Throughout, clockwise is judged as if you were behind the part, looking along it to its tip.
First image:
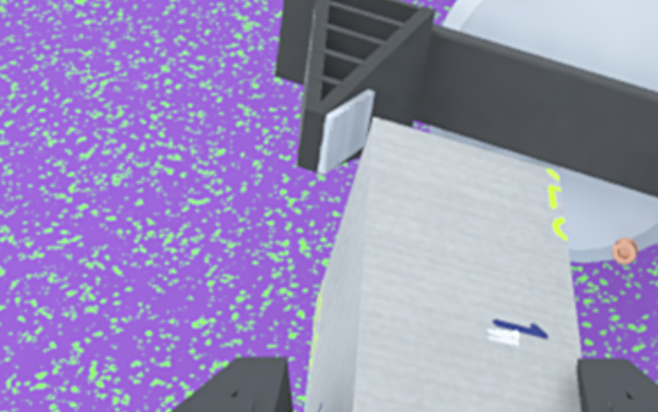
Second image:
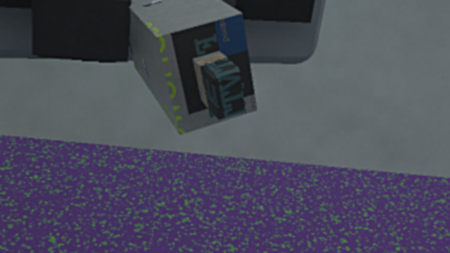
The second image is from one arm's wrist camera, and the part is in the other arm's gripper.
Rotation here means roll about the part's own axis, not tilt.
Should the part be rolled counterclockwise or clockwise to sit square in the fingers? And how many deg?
Counterclockwise, 18°
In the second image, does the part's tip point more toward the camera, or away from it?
Toward
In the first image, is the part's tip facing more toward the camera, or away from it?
Away
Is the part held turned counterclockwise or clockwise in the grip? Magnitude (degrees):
Clockwise, 18°
